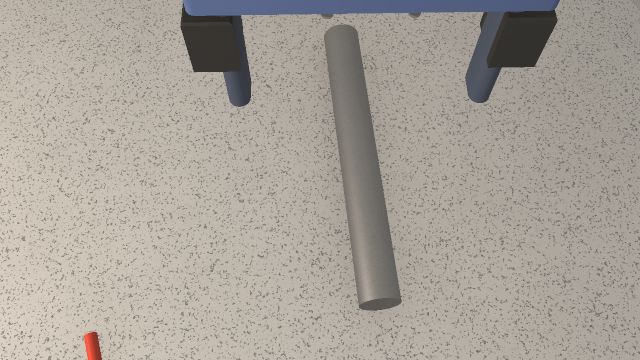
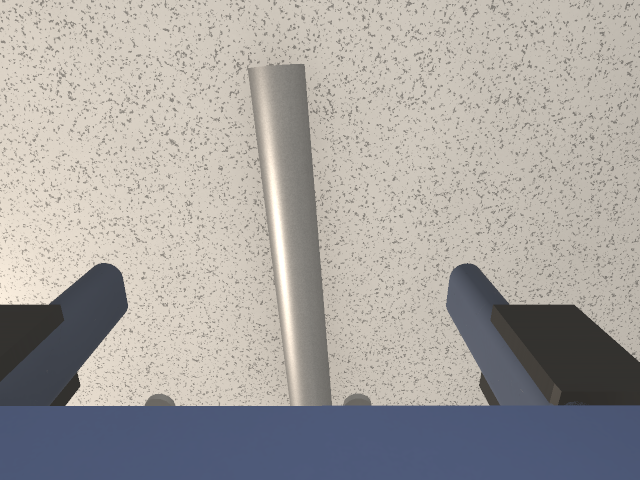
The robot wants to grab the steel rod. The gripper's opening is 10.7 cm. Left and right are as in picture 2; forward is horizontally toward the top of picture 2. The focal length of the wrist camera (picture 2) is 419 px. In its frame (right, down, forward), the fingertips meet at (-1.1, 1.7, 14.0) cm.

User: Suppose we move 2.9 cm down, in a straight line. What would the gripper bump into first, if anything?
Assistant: Nothing

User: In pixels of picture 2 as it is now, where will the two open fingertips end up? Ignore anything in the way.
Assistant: (157, 255) and (425, 255)

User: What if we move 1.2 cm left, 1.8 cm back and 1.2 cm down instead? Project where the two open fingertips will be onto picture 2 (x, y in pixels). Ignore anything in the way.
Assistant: (115, 316) and (400, 316)

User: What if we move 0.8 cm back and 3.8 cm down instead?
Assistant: (167, 263) and (419, 264)

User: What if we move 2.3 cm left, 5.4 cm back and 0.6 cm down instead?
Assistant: (98, 406) and (370, 406)

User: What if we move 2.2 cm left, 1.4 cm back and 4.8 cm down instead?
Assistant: (127, 268) and (364, 268)

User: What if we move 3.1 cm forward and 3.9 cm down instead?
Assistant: (155, 174) and (427, 174)

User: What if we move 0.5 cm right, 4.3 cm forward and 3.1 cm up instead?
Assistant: (60, 184) and (530, 185)

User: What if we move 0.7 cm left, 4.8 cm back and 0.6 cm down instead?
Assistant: (134, 393) and (411, 393)
